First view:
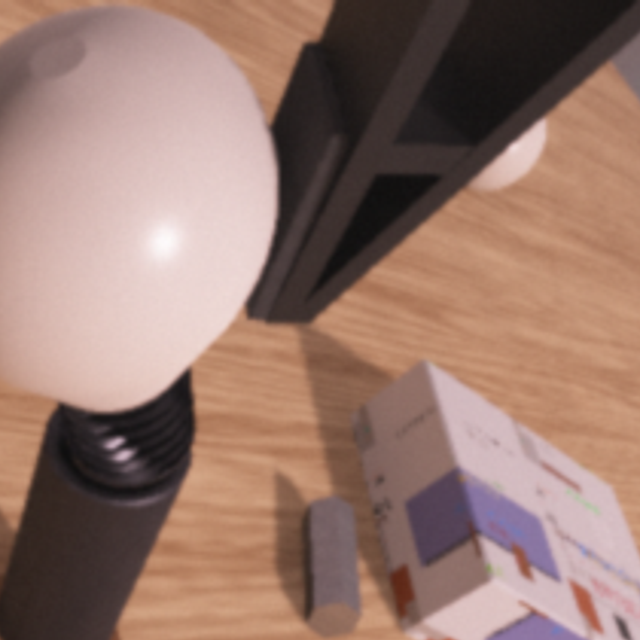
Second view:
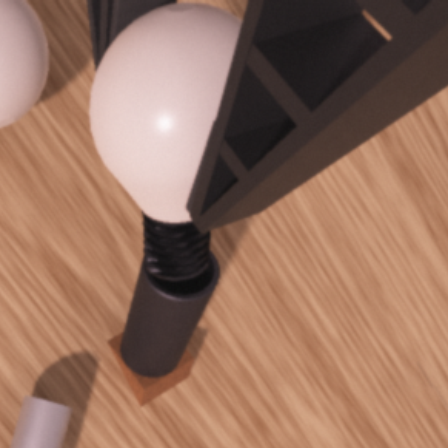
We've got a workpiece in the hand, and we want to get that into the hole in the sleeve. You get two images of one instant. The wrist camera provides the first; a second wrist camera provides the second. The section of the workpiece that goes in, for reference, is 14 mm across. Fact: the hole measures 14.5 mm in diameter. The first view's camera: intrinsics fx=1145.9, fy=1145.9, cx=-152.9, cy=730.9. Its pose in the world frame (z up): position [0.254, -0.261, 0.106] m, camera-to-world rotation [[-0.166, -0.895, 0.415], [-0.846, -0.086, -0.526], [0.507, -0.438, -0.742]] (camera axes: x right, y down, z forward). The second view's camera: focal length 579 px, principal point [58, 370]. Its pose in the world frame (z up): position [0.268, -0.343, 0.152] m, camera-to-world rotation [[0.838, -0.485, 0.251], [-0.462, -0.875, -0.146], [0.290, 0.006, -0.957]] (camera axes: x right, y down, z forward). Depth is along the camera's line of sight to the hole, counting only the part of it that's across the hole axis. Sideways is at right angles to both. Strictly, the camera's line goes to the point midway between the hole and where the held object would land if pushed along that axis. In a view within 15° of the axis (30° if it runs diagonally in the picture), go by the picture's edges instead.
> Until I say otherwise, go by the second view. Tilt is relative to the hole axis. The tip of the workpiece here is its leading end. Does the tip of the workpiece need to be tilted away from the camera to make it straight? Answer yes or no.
yes
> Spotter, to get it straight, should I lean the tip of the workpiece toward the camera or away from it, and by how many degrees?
Away from the camera, 15°
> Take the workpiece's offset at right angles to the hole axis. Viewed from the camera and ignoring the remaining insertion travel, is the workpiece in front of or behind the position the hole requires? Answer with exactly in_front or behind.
in_front
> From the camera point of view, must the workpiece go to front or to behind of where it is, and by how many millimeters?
To behind, 2 mm
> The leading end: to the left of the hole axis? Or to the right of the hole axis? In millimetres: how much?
left, 1 mm
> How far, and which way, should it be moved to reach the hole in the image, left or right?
1 mm right
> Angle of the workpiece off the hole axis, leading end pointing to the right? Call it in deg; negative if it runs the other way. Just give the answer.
+15
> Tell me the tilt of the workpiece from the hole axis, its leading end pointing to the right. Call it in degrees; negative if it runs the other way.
+15
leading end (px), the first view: [133, 438]
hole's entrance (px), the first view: [118, 442]
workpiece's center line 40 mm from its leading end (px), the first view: [73, 138]
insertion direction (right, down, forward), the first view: [-0.03, 0.42, 0.91]
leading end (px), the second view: [176, 262]
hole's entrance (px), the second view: [181, 266]
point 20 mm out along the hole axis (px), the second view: [204, 203]
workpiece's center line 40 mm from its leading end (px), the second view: [180, 58]
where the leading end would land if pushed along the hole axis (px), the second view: [172, 271]
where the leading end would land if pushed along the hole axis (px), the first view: [125, 459]
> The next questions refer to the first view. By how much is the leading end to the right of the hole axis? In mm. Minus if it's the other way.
+1
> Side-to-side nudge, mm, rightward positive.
-1 mm
